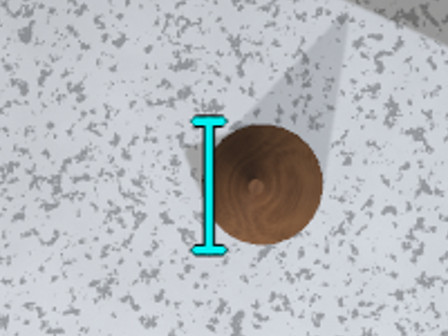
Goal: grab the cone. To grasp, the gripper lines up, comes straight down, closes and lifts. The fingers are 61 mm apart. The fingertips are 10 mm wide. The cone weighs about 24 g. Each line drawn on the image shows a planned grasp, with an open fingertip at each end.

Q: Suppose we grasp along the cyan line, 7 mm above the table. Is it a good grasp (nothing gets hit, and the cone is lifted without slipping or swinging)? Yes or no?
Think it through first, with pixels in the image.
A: Open fingertips: (209, 121) and (209, 250)
Way in: clear.
The fingers overlap it by 7 mm from their tips.
They meet a corner or a slope.
That's too steep for friction to hold.
Answer: No
